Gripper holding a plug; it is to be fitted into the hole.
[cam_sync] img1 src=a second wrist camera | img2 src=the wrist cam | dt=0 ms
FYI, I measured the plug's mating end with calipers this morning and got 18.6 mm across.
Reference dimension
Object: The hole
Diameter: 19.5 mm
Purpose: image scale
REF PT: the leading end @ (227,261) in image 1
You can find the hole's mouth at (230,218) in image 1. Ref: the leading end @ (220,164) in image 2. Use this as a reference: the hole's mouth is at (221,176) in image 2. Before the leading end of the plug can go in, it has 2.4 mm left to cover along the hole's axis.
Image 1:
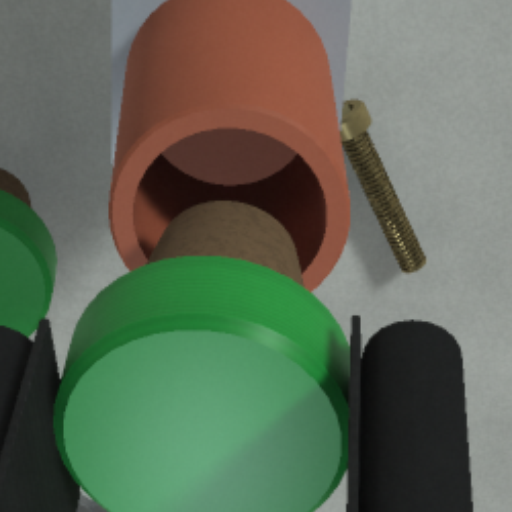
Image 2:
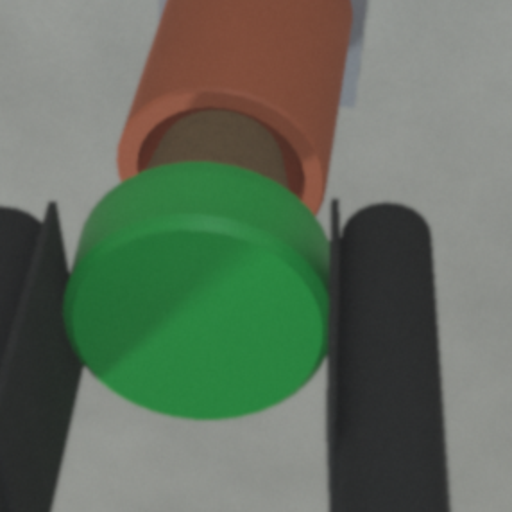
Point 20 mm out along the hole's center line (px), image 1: (231,320)
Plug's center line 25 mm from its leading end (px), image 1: (206,418)
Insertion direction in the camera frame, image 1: [-0.08, -0.57, 0.81]
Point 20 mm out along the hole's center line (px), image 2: (191,297)
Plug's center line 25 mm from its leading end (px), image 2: (200,308)
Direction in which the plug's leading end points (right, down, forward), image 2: [0.00, -0.64, 0.77]
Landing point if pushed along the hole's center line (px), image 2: (223,151)
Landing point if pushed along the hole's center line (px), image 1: (227,250)

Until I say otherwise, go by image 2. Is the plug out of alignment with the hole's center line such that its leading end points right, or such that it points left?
Left

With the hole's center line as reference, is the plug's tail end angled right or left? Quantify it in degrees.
Right, 4°

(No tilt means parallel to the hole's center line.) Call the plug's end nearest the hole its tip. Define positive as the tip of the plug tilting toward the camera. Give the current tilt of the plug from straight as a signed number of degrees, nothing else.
-5

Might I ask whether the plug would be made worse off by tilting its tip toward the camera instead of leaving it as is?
No

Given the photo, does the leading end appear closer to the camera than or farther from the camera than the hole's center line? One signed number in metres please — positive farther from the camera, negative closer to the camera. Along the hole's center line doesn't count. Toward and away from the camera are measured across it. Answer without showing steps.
-0.004

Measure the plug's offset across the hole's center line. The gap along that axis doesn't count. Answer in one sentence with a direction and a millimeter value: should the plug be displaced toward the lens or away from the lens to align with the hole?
It should be displaced 4 mm away from the lens.
